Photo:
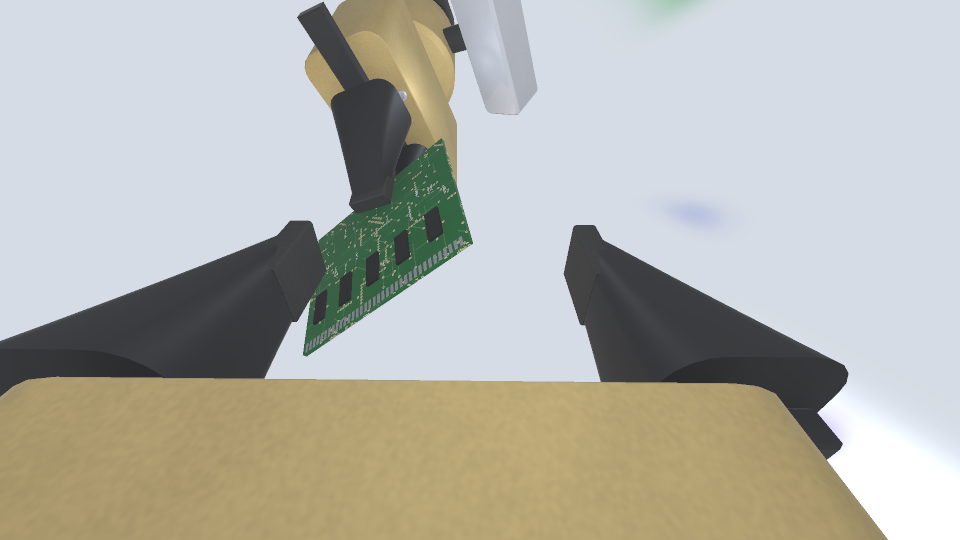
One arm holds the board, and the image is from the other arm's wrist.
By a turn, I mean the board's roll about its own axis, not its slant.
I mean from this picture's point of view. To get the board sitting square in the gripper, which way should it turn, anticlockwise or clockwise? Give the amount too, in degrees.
Clockwise, 16 degrees

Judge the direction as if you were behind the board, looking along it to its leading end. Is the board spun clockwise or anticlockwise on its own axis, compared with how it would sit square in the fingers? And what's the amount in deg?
Clockwise, 16 degrees

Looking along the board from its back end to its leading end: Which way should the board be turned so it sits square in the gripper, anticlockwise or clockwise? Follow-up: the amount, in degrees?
Anticlockwise, 16 degrees

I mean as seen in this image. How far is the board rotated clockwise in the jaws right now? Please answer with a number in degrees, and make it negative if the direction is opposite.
-16
